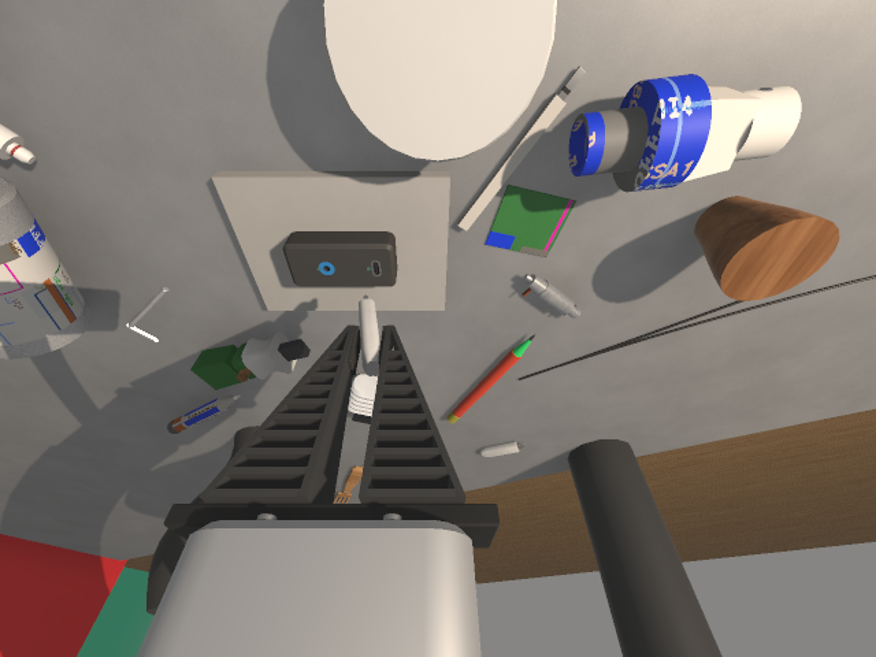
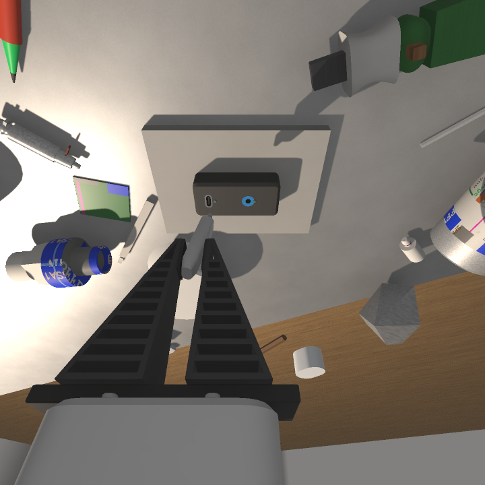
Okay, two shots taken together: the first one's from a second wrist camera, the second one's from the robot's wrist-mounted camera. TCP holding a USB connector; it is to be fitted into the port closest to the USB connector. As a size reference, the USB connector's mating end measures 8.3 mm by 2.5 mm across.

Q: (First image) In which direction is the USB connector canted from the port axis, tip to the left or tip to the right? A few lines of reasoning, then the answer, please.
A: Tip at (365, 301)
30 mm back along its center line: (369, 341)
If it were straight, that would be at (357, 342)
The difference has a component of 11.8 px to the right
At about 2.18 px/mm, that's 11.8 / 2.18 = 5.4 mm
Its tail end leans asin(5.4 / 30) = 10° that way, so its tip points to the left
Answer: Left
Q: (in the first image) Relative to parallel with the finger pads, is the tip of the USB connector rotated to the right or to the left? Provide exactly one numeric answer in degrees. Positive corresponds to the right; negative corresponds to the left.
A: -11
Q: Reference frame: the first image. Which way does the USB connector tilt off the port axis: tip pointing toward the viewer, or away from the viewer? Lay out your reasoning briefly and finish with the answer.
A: Tip at (365, 301)
30 mm back along its center line: (369, 341)
If it were straight, that would be at (357, 342)
The difference has a component of 2.4 px toward the viewer
At about 1.47 px/mm, that's 2.4 / 1.47 = 1.6 mm
Its tail end leans asin(1.6 / 30) = 3° that way, so its tip points away from the viewer
Answer: Away
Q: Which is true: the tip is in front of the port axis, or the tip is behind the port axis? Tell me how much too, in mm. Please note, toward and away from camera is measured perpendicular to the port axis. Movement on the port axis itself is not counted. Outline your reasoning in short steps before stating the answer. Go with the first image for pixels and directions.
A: The first image: tip at (365, 301), port at (376, 268)
The second image: tip at (210, 217), port at (208, 201)
Let g be the gap along the axis, d the offset away from the first image's camera, and s the offset to the right in the first image
s ≈ -2.2 mm
In the first image it looks 17.7 mm out along the axis: 0.58 g + 0.82 d + 0.01 s = 17.7
In the second image it looks 10.1 mm out along the axis: 0.6 g - 0.8 d - 0.06 s = 10.1
Solving: g = 23.4 mm, d = 5.1 mm
Answer: Behind, 5.1 mm
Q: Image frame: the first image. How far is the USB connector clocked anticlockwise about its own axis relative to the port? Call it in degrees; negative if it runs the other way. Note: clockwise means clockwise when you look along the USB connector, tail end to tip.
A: -7
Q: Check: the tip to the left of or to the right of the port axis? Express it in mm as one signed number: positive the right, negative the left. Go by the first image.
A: -2.2
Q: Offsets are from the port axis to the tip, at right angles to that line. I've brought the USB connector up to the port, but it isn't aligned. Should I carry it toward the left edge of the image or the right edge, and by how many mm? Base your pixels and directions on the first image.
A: The right edge, 2.2 mm
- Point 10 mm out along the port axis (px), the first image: (374, 279)
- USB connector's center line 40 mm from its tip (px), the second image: (190, 263)
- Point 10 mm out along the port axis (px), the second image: (207, 209)
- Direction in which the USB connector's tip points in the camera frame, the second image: [0.19, -0.69, 0.70]
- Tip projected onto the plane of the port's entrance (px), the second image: (213, 196)
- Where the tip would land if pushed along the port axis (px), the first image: (371, 274)
